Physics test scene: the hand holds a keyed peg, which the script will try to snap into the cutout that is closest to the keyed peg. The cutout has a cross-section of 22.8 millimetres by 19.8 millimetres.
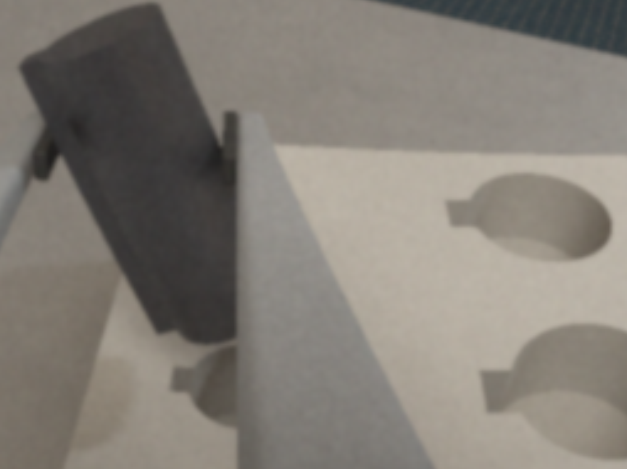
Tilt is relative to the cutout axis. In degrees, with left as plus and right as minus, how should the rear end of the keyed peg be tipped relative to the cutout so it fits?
-23.1°
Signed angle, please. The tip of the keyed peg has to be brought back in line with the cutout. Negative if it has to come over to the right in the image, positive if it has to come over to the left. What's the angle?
23.1°
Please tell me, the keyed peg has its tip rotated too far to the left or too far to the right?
Too far to the right.
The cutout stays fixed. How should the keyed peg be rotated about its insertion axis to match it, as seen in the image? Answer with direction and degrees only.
clockwise 6.1 degrees
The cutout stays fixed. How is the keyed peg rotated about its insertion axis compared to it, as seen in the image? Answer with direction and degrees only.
counterclockwise 6.1 degrees
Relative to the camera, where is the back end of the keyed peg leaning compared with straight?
Away from the camera
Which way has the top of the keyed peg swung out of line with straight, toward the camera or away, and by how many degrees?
Away from the camera, 7.2°
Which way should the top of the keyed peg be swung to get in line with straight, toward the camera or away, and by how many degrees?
Toward the camera, 7.2°
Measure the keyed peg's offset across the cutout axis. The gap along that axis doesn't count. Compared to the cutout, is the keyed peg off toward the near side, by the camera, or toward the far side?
Toward the far side, 2.9 mm.
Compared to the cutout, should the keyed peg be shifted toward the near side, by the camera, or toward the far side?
Toward the near side, 2.9 mm.
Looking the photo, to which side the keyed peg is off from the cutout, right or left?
Left
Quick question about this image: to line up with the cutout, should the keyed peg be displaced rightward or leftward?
It should be displaced rightward.
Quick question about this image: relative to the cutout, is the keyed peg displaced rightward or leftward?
It's displaced leftward.
